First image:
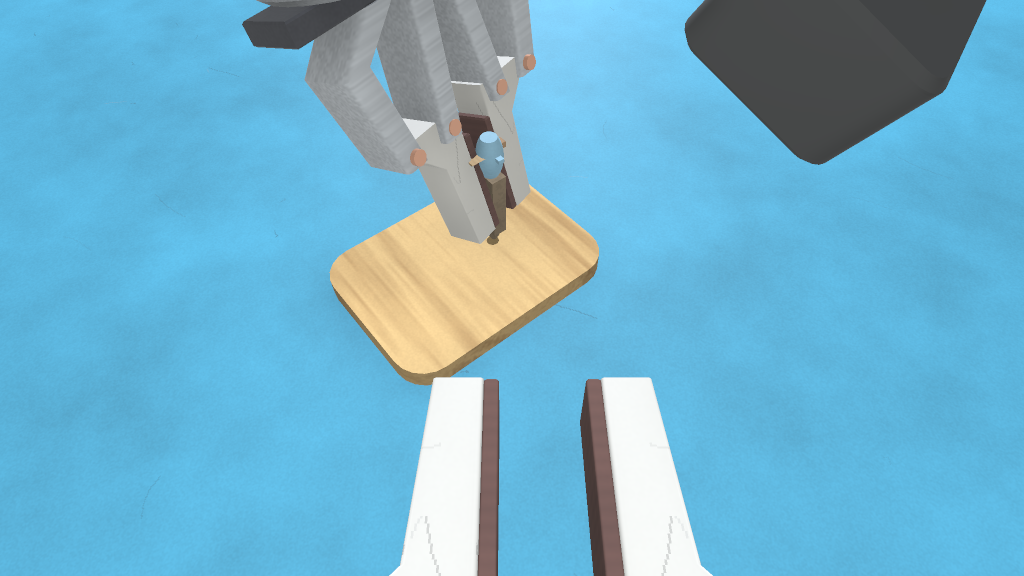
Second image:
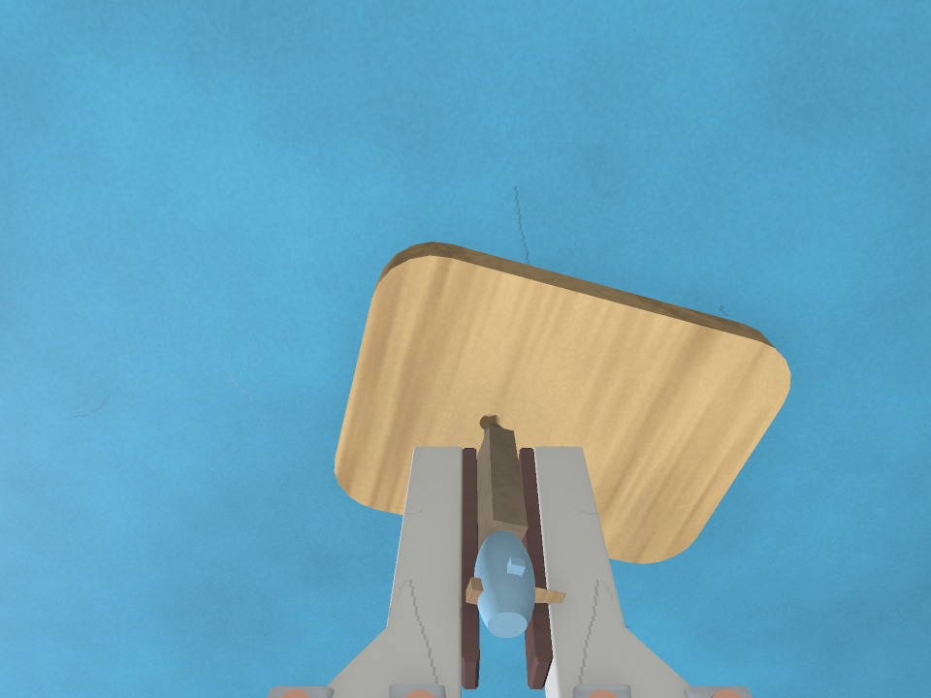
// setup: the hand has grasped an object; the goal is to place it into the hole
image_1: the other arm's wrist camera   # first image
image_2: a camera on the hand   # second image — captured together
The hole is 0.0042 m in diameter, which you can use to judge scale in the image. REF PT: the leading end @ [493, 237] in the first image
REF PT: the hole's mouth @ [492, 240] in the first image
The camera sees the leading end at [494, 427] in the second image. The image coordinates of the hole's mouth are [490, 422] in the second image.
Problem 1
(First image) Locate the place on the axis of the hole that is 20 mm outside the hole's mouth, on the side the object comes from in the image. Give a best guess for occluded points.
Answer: [490, 199]
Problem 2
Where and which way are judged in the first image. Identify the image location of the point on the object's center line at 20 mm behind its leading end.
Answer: [491, 194]
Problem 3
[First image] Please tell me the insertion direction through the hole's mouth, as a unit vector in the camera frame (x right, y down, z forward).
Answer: [0.02, 0.62, 0.78]
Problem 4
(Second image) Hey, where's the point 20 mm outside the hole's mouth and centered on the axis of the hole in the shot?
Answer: [494, 492]
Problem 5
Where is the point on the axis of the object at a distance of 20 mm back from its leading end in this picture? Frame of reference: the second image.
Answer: [498, 500]
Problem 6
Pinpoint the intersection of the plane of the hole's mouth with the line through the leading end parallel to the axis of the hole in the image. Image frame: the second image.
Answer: [493, 418]
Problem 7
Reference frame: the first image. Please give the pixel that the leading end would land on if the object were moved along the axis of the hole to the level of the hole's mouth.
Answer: [494, 242]
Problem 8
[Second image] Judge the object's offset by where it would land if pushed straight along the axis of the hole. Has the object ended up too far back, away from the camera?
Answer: No
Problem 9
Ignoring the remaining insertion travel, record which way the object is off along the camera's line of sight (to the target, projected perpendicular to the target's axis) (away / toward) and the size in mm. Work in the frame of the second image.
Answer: Toward, 1.0 mm
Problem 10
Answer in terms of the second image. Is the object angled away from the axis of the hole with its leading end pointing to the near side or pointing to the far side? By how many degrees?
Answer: 0°
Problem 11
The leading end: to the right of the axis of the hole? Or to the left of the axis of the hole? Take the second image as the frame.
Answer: right
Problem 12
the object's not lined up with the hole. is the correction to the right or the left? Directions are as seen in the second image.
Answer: to the left
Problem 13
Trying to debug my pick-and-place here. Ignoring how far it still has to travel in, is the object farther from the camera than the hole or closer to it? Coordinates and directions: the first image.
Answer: Closer
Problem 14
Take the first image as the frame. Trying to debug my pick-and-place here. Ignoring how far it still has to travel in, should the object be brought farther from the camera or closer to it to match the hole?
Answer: Farther
